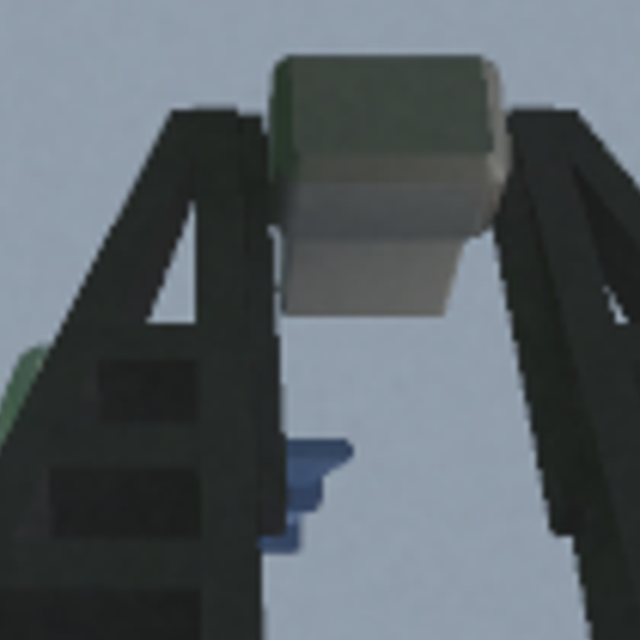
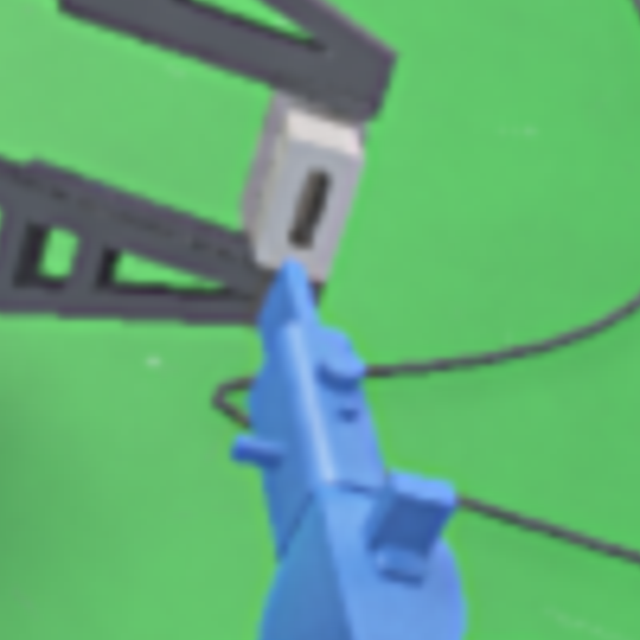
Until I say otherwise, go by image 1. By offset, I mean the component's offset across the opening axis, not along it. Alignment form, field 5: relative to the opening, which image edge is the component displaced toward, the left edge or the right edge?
Left edge
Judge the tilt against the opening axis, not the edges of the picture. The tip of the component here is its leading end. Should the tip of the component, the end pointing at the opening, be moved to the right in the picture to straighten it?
No
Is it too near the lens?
Yes
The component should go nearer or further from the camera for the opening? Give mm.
Further, 3.7 mm.
